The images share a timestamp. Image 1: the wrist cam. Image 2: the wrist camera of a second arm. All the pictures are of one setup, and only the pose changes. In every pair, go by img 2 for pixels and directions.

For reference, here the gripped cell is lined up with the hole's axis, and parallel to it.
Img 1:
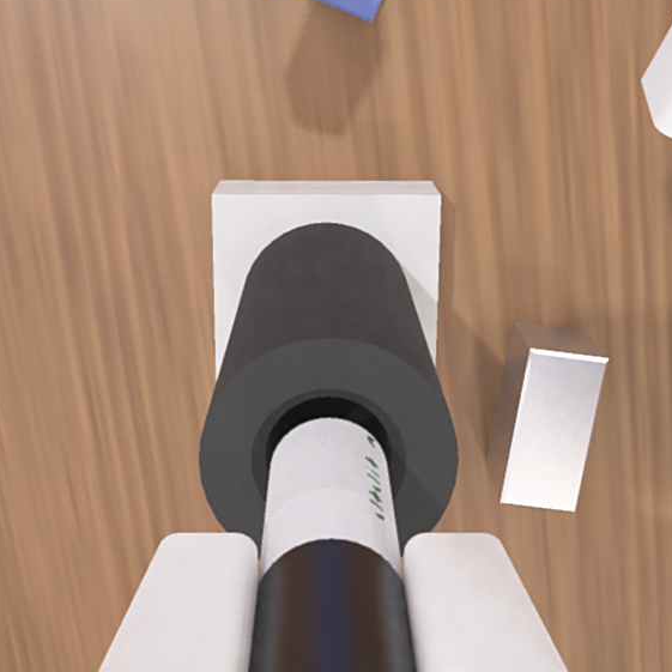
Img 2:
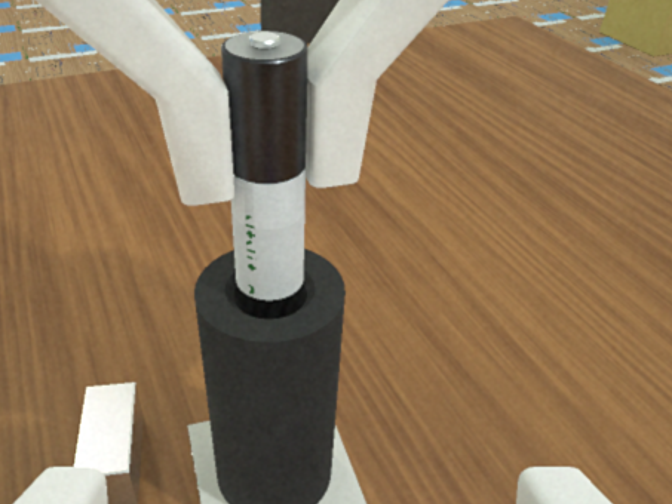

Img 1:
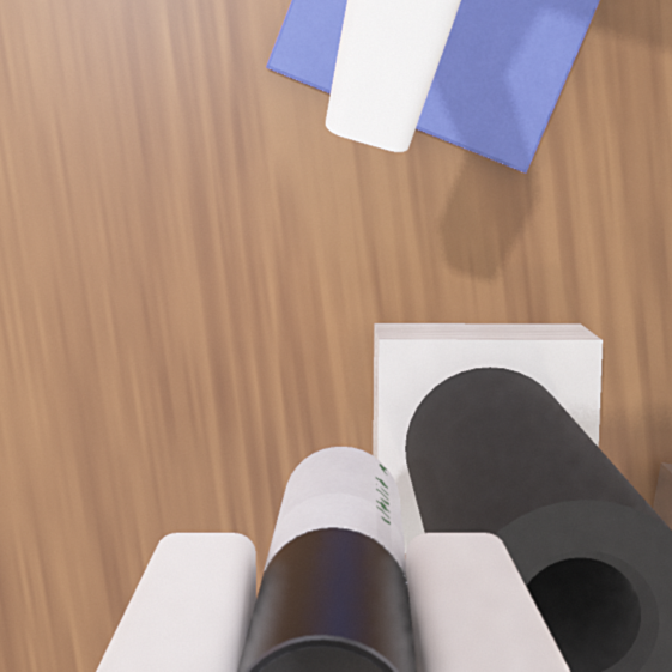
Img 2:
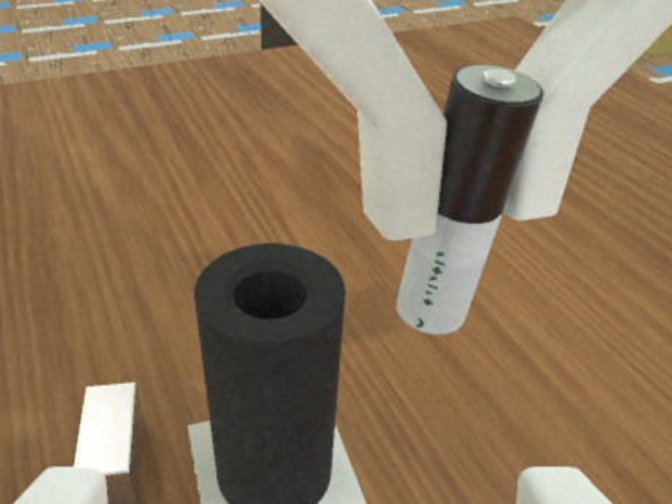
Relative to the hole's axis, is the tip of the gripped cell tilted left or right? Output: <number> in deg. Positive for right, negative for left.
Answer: -3.8
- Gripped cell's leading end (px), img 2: (430, 310)
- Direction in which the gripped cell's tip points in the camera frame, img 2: [-0.08, 0.75, 0.66]

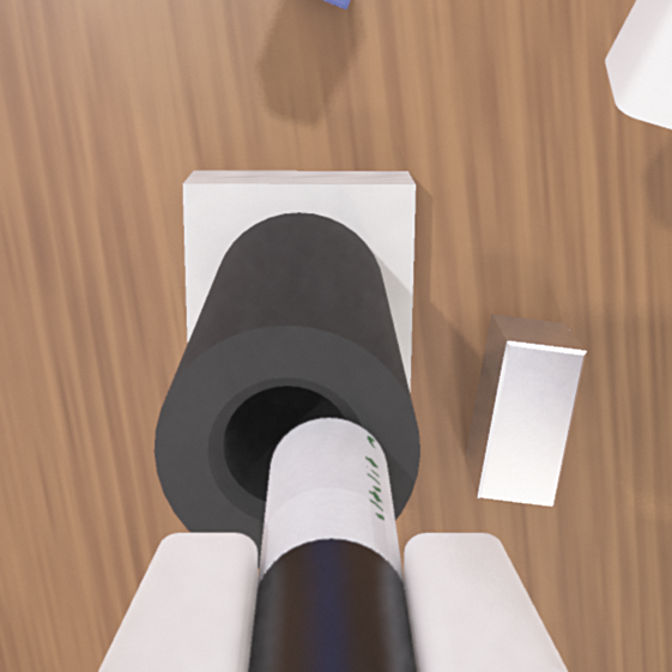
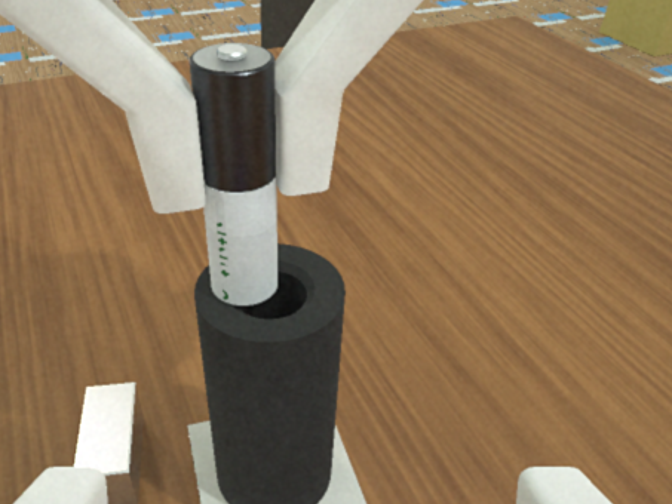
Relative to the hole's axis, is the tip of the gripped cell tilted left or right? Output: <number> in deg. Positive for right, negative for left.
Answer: 0.0
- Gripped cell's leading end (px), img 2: (244, 284)
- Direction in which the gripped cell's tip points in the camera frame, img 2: [-0.02, 0.77, 0.64]

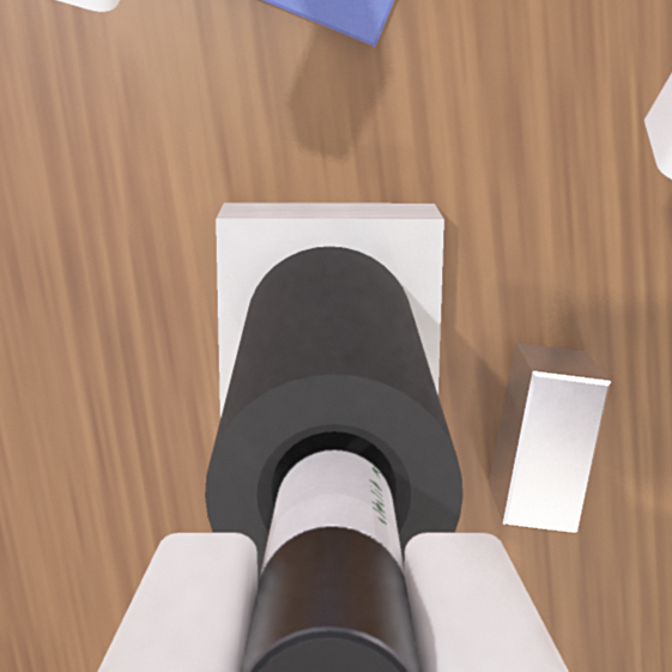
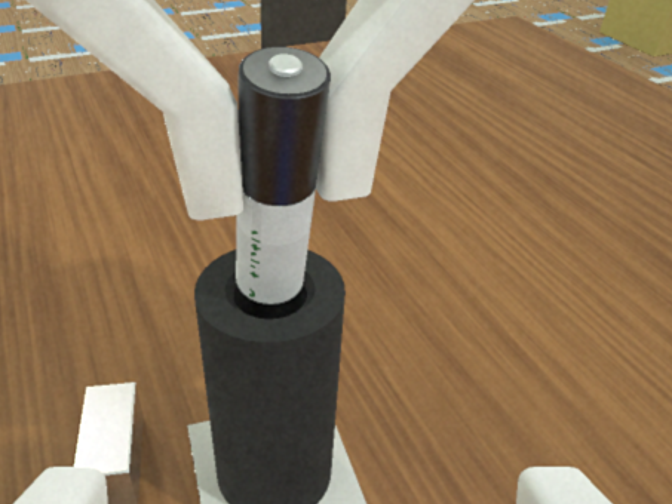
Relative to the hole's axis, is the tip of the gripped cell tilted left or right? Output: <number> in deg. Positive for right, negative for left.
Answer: -3.6
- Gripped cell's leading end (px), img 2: (269, 278)
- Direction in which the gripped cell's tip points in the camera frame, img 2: [-0.09, 0.65, 0.76]

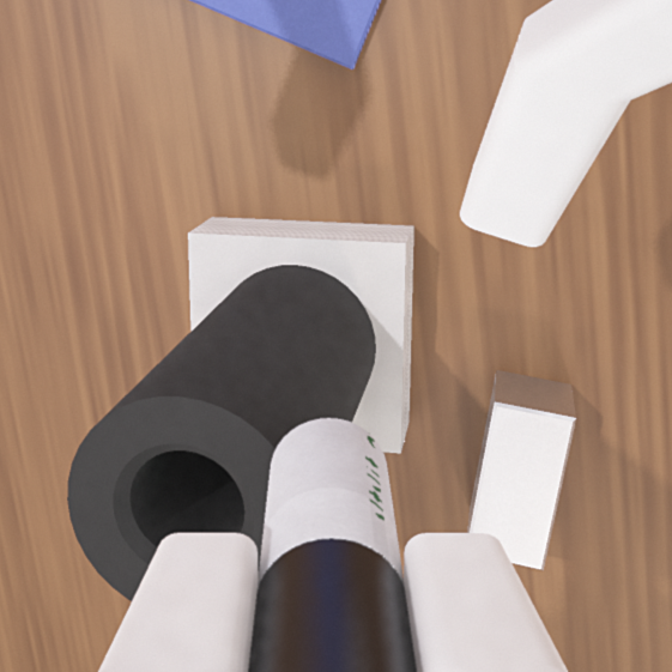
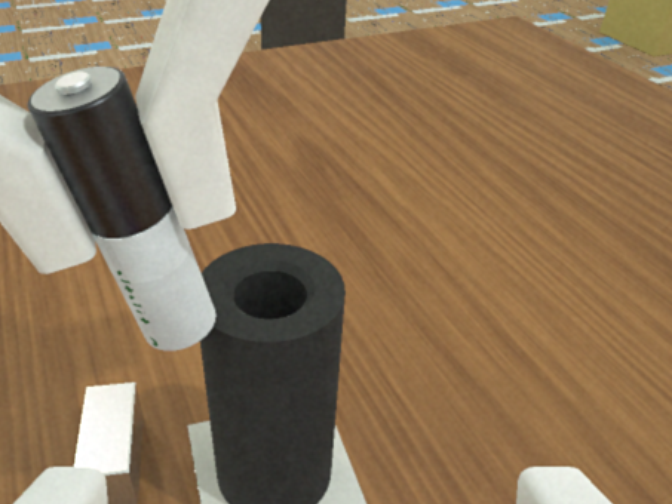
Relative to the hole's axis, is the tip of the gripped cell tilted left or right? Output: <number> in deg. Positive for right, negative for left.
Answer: 11.0
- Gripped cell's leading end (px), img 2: (180, 323)
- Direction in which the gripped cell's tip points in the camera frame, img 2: [0.17, 0.72, 0.67]
